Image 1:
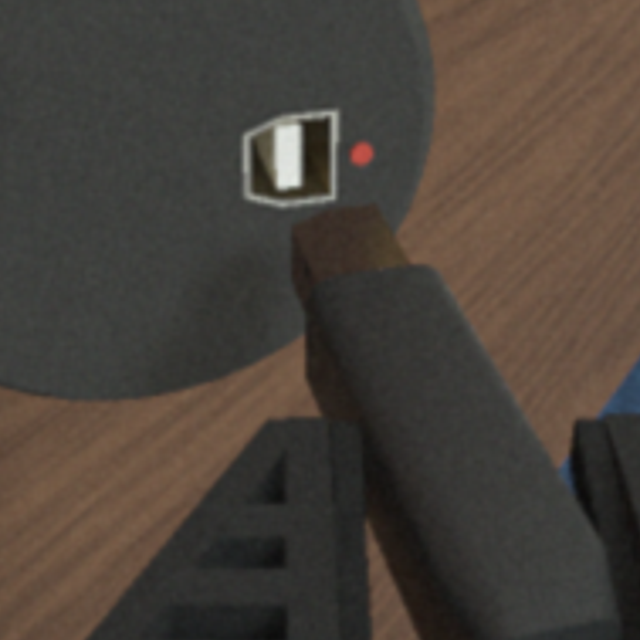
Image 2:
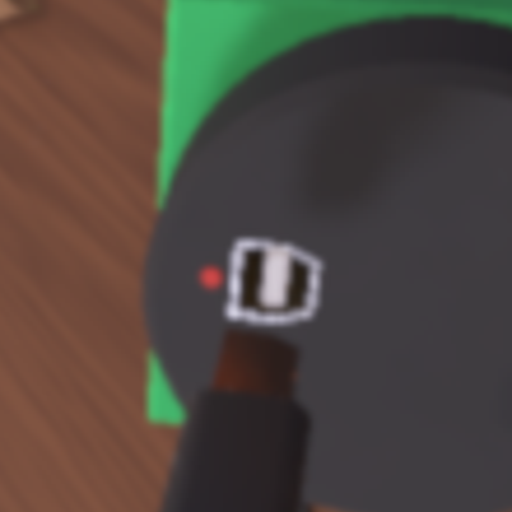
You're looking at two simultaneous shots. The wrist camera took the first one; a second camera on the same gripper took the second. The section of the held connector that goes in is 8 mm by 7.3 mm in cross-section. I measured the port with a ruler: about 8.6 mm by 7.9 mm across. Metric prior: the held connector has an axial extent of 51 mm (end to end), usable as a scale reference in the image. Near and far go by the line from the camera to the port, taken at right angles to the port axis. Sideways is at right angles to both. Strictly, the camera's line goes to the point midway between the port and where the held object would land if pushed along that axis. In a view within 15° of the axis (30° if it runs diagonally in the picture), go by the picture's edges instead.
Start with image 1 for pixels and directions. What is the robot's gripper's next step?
It's lined up and straight, so push it straight in.
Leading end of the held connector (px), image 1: (332, 247)
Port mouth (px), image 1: (290, 161)
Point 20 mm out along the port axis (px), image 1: (349, 275)
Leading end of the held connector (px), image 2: (260, 364)
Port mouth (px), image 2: (274, 283)
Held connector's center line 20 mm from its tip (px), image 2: (235, 495)
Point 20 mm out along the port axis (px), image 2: (253, 392)
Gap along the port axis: 15 mm
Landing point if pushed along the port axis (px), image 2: (276, 283)
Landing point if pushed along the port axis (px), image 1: (288, 162)
